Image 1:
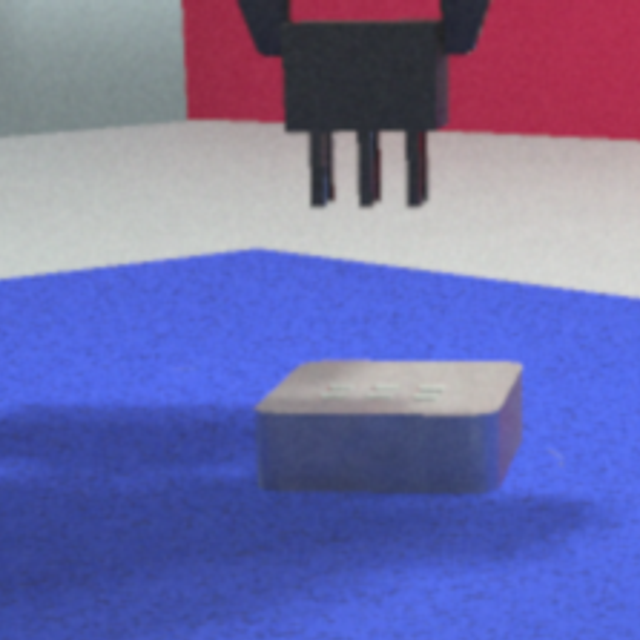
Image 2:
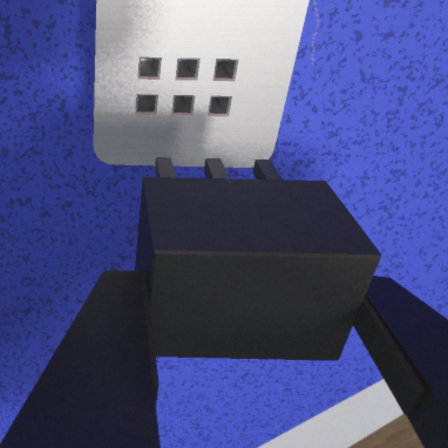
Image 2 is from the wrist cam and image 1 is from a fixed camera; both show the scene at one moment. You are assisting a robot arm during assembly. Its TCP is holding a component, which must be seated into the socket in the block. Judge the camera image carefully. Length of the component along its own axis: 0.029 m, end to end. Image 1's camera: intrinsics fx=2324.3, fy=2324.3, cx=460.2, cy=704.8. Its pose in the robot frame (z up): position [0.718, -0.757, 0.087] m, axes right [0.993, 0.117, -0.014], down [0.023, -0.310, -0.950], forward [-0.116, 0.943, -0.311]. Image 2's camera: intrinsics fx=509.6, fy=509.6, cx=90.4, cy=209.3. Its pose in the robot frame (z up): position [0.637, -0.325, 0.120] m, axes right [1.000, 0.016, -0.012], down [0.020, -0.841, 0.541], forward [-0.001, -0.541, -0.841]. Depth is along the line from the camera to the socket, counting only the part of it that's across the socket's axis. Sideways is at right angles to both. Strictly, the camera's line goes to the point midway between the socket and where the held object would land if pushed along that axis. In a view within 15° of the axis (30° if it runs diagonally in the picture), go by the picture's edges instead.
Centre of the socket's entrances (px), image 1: (381, 392)
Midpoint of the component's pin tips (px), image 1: (370, 204)
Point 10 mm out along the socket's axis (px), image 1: (380, 334)
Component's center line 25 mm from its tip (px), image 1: (366, 48)
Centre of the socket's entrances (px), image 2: (185, 87)
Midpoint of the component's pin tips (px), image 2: (208, 186)
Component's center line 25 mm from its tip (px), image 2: (244, 286)
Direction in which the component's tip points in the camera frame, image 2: [0.01, -0.54, 0.84]
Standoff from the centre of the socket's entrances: 33 mm
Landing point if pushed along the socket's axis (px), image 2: (181, 111)
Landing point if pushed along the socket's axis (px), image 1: (375, 398)

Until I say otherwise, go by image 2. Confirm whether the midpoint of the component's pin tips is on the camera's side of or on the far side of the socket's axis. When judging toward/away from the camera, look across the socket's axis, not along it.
Far side

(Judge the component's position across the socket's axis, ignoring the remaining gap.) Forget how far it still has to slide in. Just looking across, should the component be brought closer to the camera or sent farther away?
closer

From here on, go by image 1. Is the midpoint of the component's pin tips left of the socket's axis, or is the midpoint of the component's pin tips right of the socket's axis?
Left

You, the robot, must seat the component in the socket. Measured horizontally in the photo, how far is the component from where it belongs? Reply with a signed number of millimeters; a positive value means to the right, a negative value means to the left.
-1 mm
